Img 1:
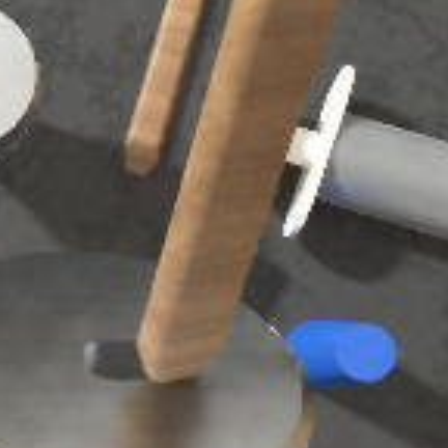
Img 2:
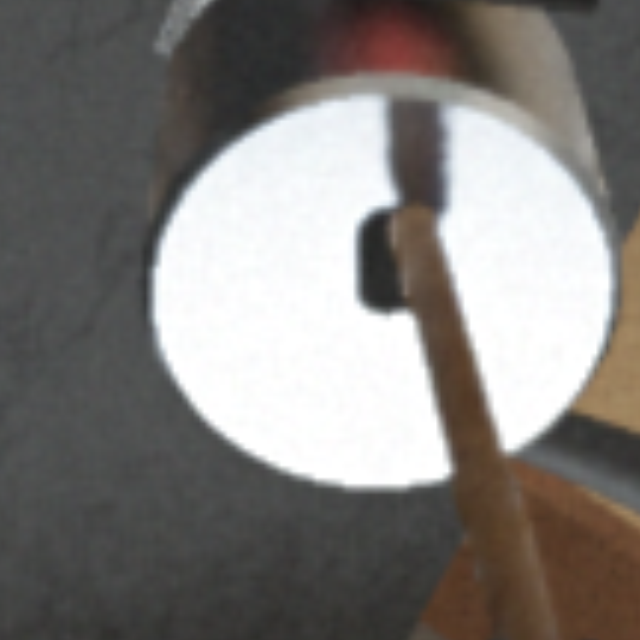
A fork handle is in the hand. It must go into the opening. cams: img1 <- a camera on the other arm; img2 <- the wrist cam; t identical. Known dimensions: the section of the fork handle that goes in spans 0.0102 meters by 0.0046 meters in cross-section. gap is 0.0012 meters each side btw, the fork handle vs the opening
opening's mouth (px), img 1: (136, 359)
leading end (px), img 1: (172, 370)
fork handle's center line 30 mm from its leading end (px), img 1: (245, 132)
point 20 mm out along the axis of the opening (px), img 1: (162, 204)
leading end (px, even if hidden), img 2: (417, 234)
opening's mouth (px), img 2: (389, 262)
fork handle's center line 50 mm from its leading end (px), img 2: (496, 528)
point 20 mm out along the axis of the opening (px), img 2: (400, 378)
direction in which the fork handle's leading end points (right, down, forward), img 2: [0.00, -0.40, 0.92]
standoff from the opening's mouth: 0.4 mm
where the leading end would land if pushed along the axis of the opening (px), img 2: (417, 232)
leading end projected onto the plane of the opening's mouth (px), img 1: (171, 373)

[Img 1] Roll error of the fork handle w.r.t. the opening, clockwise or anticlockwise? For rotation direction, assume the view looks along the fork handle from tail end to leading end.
anticlockwise

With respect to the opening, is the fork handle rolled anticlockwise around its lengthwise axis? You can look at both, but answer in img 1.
yes

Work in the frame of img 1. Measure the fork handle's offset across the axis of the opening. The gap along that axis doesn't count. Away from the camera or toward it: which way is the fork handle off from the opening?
toward

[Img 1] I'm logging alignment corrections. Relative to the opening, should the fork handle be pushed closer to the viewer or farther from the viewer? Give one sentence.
It should be pushed farther from the viewer.

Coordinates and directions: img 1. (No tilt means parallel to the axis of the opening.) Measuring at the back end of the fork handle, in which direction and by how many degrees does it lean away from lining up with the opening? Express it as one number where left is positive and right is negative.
-5°

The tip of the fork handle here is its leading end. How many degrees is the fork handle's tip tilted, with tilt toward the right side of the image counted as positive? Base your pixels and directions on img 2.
-4°

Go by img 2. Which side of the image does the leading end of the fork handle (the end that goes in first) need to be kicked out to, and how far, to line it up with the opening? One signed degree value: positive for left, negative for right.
-4°
